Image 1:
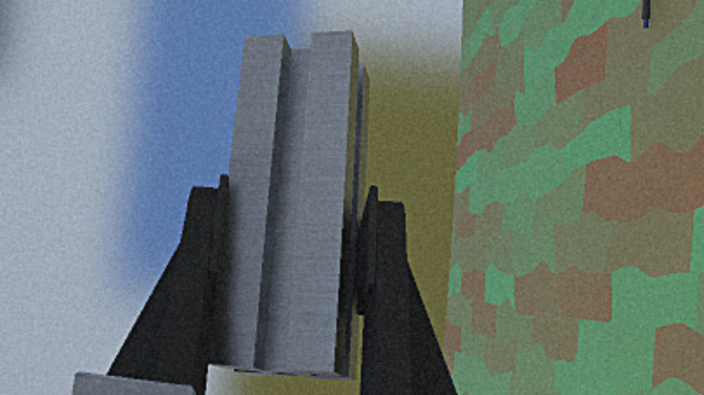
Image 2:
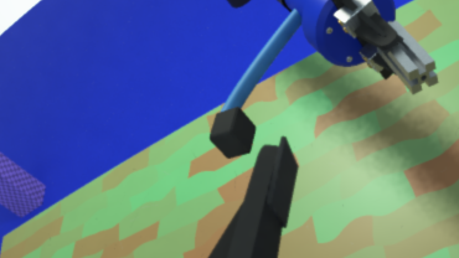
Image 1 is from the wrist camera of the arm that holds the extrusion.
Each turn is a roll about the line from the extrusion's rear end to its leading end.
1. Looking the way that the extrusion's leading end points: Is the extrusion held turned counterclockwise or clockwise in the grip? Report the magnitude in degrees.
Counterclockwise, 15°
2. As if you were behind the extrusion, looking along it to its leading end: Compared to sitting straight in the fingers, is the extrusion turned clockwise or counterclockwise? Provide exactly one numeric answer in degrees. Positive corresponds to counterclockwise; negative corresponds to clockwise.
15
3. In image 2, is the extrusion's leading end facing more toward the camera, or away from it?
Toward
